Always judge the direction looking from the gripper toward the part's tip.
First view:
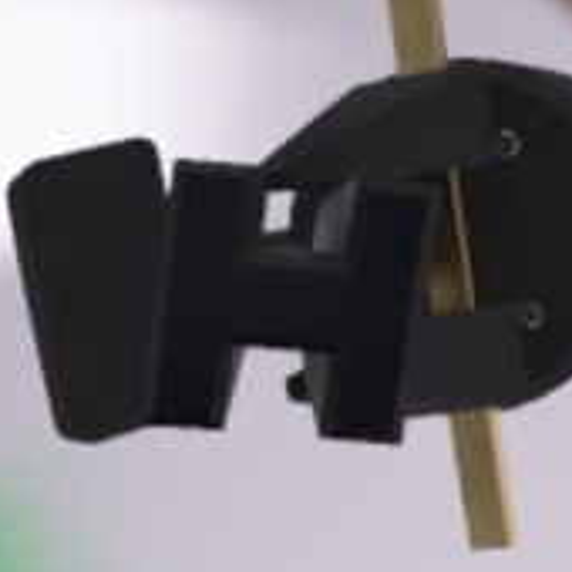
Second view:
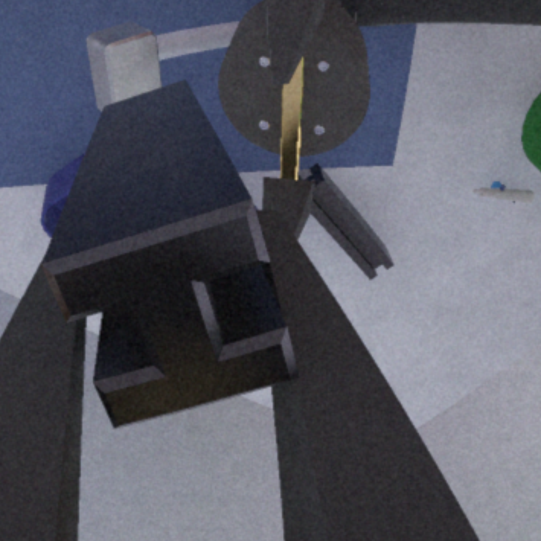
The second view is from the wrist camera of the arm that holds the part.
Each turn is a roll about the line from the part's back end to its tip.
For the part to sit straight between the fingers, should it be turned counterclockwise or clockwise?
clockwise
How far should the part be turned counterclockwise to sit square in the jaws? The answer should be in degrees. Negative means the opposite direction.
-18
